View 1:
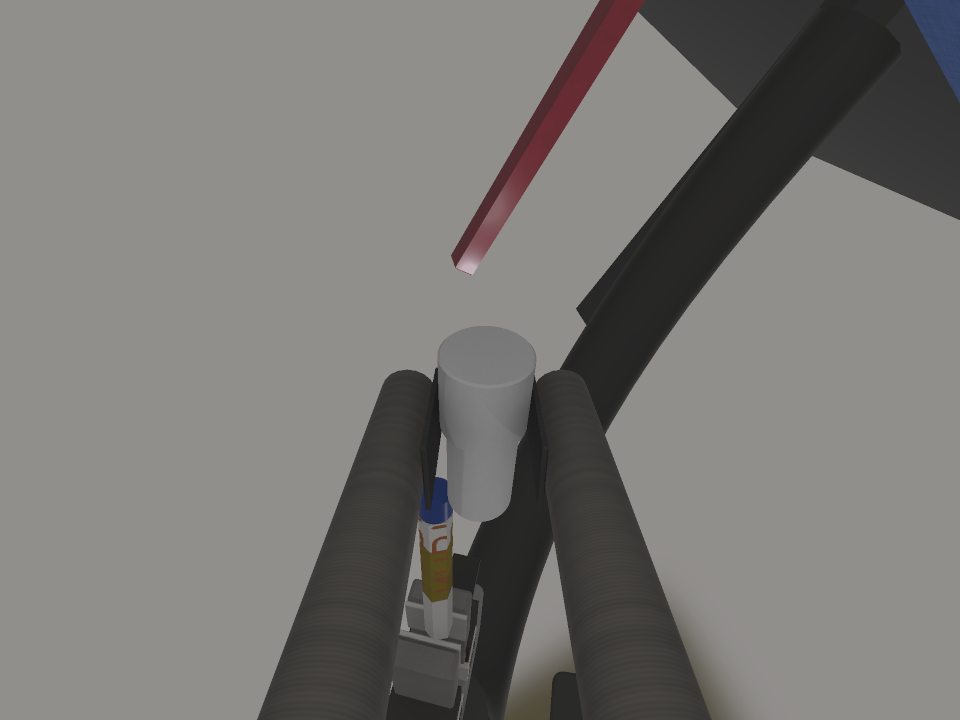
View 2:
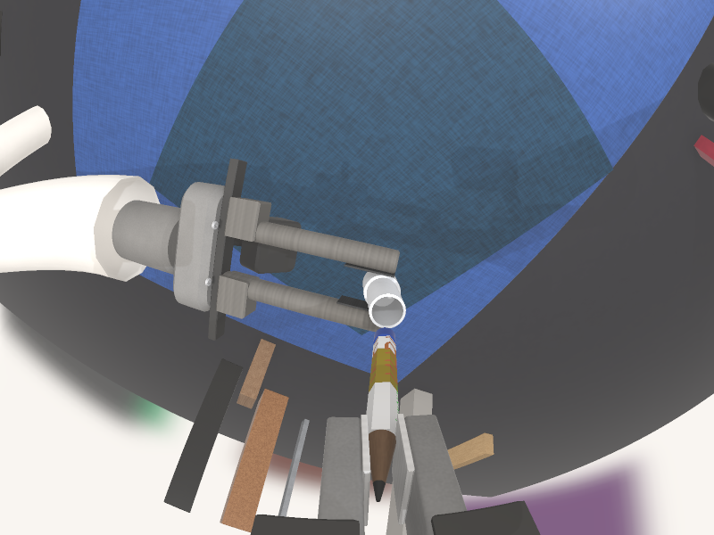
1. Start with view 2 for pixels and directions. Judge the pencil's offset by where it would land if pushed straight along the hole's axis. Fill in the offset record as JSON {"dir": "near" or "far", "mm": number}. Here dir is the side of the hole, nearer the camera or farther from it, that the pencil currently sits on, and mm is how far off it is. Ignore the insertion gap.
{"dir": "far", "mm": 11.4}
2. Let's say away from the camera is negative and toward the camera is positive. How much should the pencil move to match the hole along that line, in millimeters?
+11.4 mm
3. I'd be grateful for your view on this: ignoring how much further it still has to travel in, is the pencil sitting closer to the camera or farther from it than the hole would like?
farther
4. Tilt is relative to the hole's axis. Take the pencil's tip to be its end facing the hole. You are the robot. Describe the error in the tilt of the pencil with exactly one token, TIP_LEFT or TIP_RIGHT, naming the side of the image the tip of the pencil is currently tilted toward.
TIP_RIGHT
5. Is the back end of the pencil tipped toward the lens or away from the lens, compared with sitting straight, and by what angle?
Toward the lens, 3°
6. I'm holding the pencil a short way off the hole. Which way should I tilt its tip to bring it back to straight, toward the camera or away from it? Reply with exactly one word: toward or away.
toward
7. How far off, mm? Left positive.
4.0 mm
